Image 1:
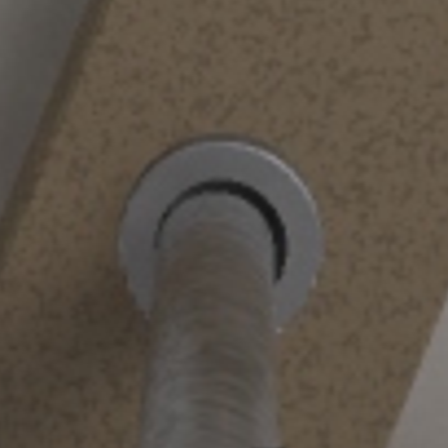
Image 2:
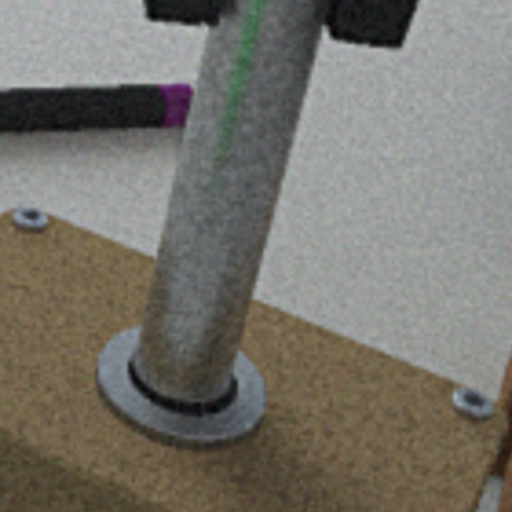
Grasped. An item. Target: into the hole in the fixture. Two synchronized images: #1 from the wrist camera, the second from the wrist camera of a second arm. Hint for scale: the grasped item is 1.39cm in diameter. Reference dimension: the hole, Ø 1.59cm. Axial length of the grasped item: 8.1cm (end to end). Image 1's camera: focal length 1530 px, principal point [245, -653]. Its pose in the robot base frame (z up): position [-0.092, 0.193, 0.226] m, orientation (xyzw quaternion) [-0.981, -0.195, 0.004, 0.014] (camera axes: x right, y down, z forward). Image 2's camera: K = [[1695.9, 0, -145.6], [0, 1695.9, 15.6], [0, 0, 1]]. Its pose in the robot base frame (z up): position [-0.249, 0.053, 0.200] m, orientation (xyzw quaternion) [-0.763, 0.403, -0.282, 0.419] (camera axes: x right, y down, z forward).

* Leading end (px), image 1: [215, 252]
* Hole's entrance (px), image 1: [221, 247]
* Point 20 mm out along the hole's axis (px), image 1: [217, 351]
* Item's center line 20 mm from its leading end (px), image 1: [211, 359]
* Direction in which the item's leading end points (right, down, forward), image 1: [0.00, 0.03, 1.00]
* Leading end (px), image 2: [181, 368]
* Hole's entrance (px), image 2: [182, 377]
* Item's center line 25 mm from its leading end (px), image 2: [216, 228]
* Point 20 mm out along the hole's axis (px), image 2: [209, 267]
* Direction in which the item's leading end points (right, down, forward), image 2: [-0.09, 0.87, 0.49]
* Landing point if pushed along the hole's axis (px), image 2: [179, 379]
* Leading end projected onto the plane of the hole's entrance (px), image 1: [215, 242]
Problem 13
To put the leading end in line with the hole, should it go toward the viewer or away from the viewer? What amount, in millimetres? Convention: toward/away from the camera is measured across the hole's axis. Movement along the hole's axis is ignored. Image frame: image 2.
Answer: 0.7 mm away
